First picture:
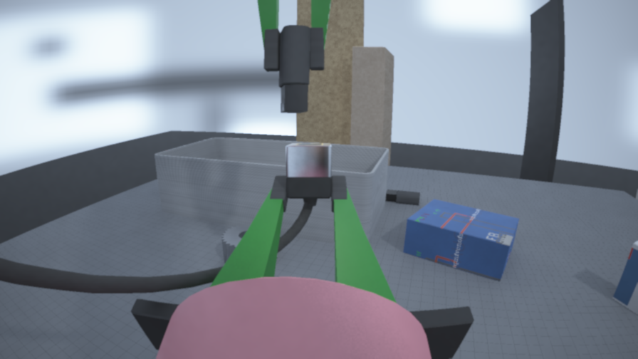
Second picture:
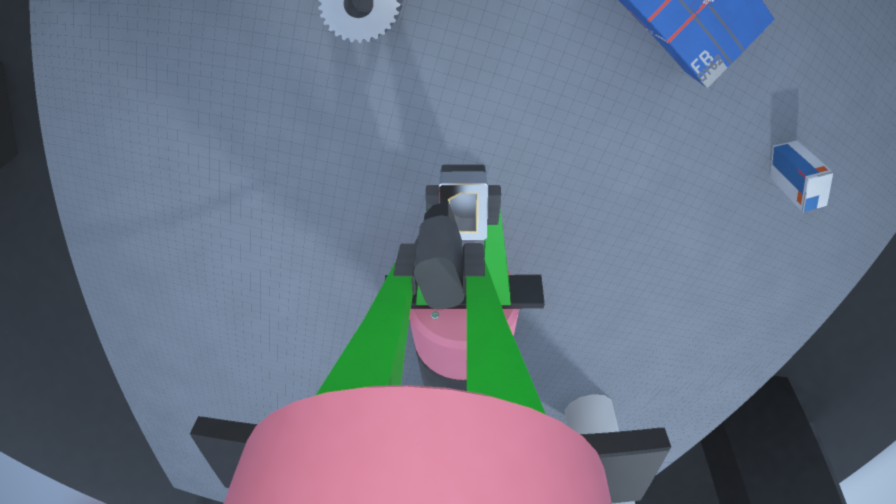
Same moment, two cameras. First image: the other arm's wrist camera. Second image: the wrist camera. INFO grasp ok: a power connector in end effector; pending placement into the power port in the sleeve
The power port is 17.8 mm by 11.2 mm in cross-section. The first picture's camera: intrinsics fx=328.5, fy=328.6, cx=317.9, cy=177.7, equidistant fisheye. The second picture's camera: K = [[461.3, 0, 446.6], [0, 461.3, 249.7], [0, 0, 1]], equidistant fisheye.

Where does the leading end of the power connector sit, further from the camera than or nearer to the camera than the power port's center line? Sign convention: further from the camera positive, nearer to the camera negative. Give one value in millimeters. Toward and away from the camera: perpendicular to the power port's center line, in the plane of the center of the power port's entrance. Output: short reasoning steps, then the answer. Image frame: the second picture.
The second picture: leading end at [442, 223], power port at [463, 213]
The first picture: leading end at [293, 112], power port at [309, 144]
Let g be the gap along the axis, d the offset away from the second picture's camera, and s the offset to the right in the second picture
s ≈ -8.5 mm
In the second picture it looks 3.9 mm out along the axis: 0.45 g + 0.89 d + 0.04 s = 3.9
In the first picture it looks 15.8 mm out along the axis: 1.0 g - 0.04 d = 15.8
Solving: g = 15.7 mm, d = -3.2 mm
Answer: -3.2
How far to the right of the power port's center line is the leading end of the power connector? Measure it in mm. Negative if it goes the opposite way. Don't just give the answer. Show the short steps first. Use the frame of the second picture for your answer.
Leading end at [442, 223], power port at [463, 213]
Gap along the axis ≈ 15.7 mm
Pushed straight in, it lands at [443, 206]
Its miss has a component of 20.0 px to the left
Scale that way ≈ 2.36 px/mm
Offset = 20.0 / 2.36 = 8.5 mm
Answer: -8.5
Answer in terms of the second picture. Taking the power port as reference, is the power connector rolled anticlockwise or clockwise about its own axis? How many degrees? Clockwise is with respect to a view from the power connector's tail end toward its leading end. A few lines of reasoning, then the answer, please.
Across its leading end, its midline runs from [429, 226] to [455, 219]
Matched to the power port, that would run from [428, 223] to [455, 223]
So it's rolled about 17° anticlockwise
Answer: 17° anticlockwise
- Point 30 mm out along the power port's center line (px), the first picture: [309, 82]
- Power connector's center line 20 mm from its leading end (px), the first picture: [293, 72]
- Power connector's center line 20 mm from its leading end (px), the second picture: [441, 249]
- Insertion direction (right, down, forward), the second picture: [0.03, -0.52, 0.86]
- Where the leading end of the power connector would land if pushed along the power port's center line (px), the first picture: [293, 144]
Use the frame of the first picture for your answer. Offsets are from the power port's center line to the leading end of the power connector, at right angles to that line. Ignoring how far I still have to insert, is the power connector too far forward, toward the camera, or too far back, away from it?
It's too far back.
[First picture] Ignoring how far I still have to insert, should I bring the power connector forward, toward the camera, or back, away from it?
I should bring it forward.
